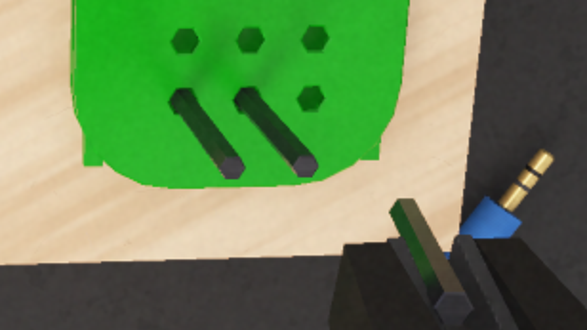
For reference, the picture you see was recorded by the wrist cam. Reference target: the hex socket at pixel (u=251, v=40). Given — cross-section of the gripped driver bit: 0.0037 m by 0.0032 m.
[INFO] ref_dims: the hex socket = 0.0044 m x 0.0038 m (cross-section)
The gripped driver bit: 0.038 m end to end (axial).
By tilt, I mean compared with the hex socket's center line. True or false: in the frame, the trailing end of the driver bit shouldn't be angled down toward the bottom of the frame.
False
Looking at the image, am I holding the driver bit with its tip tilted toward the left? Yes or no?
No
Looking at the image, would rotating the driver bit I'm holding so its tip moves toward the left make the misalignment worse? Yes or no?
No
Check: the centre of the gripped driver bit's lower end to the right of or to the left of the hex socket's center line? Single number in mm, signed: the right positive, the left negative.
+1.7
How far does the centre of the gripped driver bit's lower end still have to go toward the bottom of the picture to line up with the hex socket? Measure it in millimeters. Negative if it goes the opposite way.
-3.9
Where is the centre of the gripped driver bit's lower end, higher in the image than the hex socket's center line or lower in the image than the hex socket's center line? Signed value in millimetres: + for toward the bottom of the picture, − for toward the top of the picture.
+3.9
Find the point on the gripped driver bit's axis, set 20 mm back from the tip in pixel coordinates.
(427, 257)
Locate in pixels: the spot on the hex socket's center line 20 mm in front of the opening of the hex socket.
(285, 73)
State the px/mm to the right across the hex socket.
6.4
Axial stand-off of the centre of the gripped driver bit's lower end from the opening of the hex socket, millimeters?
67.6 mm
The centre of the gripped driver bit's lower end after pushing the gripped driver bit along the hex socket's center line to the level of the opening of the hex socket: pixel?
(260, 64)
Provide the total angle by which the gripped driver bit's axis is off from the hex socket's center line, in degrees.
13
